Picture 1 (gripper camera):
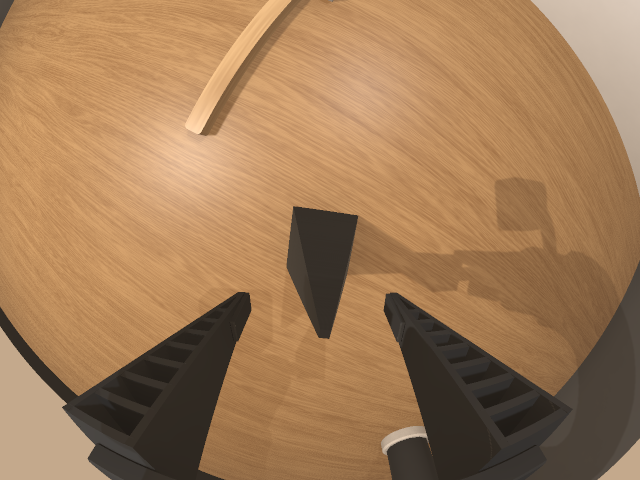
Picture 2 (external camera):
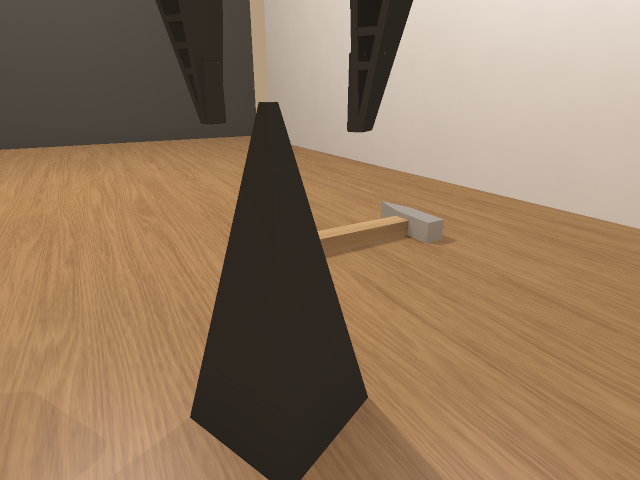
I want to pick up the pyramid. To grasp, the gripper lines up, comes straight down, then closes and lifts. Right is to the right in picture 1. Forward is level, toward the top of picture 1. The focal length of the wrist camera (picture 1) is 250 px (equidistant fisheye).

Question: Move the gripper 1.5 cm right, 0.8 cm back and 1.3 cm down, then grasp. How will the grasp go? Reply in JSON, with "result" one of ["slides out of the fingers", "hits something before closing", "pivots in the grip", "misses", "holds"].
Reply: {"result": "holds"}
